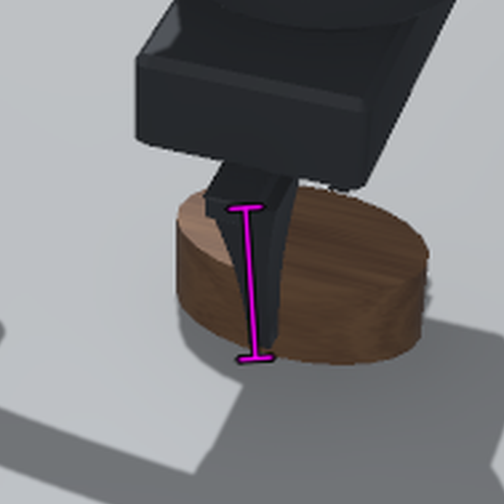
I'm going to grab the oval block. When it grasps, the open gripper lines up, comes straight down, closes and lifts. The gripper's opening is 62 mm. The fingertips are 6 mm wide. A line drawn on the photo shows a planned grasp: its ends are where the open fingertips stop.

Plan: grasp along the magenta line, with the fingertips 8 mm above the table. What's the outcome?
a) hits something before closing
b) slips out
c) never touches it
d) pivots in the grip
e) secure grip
e
